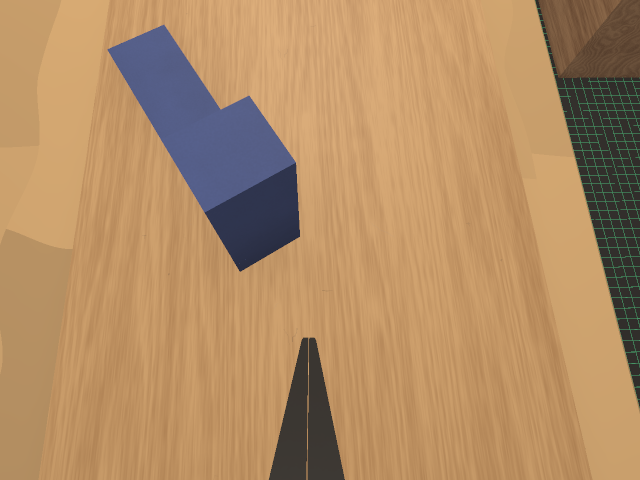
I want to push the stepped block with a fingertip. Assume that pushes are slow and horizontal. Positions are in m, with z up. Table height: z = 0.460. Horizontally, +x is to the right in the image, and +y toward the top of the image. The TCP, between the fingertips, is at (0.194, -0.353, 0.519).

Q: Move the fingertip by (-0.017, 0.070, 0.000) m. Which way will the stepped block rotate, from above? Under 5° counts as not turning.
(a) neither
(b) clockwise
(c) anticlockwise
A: c
